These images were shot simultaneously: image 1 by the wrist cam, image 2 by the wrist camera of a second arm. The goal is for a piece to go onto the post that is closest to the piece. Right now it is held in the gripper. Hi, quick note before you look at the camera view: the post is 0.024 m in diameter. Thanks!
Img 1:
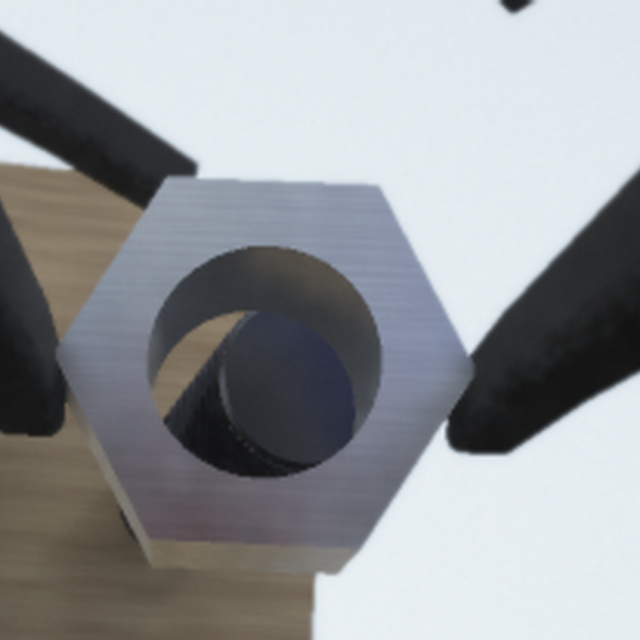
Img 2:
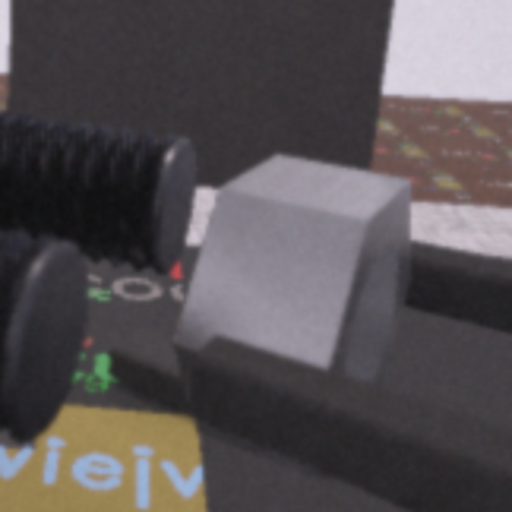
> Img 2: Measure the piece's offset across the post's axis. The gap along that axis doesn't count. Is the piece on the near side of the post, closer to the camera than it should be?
Yes

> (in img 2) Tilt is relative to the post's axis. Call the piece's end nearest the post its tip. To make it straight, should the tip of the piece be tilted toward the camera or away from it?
The tip should be tilted 10° toward the camera.

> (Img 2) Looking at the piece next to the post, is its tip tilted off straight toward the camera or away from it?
Its tip is tilted off away from the camera.

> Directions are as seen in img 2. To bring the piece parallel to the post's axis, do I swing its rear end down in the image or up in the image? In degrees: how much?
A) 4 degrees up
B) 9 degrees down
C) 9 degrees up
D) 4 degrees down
A

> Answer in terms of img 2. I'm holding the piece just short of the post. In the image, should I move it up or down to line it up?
up
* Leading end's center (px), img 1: [252, 412]
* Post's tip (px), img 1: [306, 380]
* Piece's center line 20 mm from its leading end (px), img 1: [263, 363]
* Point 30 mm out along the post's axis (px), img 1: [387, 306]
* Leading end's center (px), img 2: [236, 289]
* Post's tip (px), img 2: [179, 207]
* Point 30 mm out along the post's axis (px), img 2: [370, 239]
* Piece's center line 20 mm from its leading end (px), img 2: [369, 326]
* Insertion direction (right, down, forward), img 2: [-0.91, -0.14, 0.38]
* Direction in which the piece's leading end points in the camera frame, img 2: [-0.82, -0.18, 0.54]
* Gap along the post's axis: 12.4 mm
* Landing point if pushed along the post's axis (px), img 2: [158, 274]
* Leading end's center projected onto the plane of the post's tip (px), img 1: [228, 435]

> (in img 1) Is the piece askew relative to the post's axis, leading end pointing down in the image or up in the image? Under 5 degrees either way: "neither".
neither
